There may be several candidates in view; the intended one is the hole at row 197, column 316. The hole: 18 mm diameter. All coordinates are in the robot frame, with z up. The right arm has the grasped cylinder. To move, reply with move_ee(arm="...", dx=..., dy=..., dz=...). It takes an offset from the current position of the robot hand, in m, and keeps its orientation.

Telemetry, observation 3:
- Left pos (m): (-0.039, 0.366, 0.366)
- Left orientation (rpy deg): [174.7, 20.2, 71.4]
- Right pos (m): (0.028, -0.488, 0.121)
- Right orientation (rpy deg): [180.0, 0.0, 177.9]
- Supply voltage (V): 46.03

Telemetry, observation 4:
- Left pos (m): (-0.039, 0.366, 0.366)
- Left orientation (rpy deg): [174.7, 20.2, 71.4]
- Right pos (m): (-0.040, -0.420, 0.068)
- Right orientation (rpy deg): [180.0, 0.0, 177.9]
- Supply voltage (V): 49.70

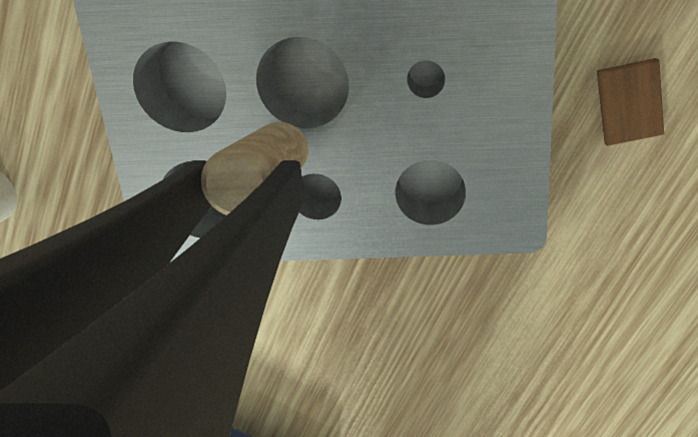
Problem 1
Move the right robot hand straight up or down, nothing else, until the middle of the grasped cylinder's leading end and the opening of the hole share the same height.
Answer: move_ee(arm="right", dx=0.000, dy=0.000, dz=-0.011)
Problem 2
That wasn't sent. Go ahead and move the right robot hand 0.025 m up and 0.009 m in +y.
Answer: move_ee(arm="right", dx=0.000, dy=0.009, dz=0.025)
